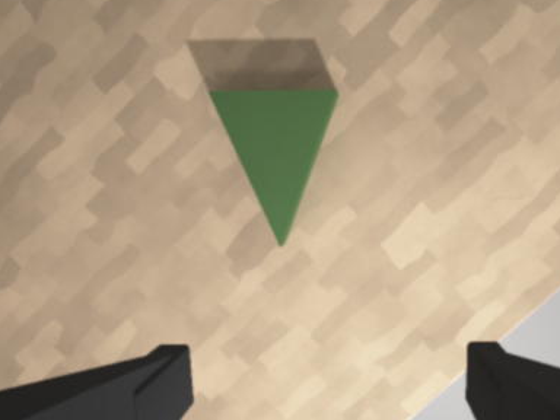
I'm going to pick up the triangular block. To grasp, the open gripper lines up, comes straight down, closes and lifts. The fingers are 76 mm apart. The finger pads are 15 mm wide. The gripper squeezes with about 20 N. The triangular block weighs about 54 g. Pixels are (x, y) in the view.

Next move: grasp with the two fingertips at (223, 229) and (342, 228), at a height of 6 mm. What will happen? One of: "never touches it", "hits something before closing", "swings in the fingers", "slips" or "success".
success
